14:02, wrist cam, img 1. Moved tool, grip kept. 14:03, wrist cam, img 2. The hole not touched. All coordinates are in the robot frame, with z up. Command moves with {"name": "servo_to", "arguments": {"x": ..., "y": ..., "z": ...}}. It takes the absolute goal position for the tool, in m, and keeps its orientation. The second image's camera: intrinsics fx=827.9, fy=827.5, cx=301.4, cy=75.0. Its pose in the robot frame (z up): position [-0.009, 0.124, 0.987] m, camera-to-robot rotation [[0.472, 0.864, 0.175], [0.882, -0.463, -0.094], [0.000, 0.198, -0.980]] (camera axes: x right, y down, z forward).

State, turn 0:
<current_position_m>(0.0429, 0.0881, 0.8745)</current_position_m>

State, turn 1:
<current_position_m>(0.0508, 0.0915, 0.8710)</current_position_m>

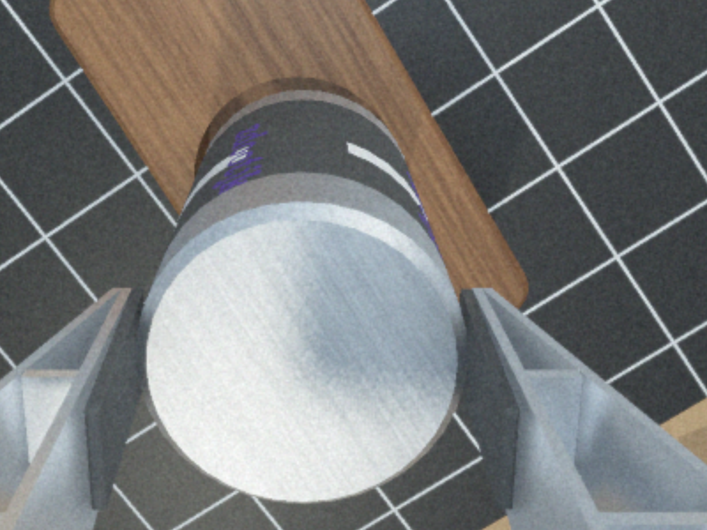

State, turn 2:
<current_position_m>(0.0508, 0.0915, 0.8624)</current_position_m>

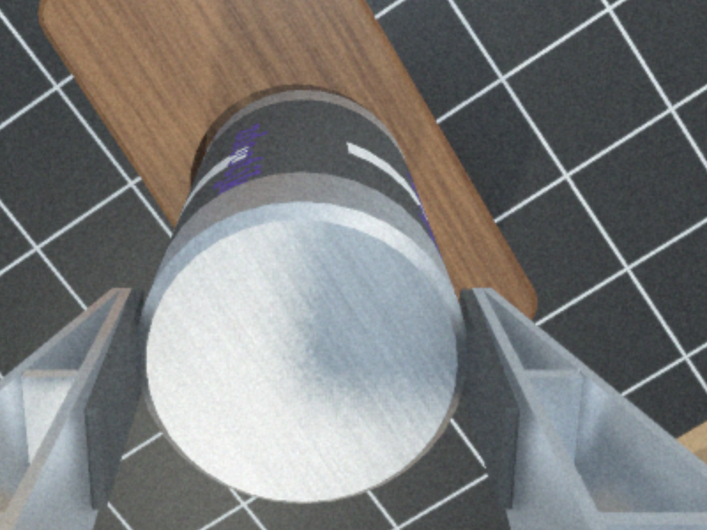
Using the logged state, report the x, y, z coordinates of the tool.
(0.0508, 0.0915, 0.8624)
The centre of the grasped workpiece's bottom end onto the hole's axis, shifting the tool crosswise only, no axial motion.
{"name": "servo_to", "arguments": {"x": 0.0498, "y": 0.0901, "z": 0.8624}}
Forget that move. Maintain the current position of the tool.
{"name": "servo_to", "arguments": {"x": 0.0508, "y": 0.0915, "z": 0.8624}}
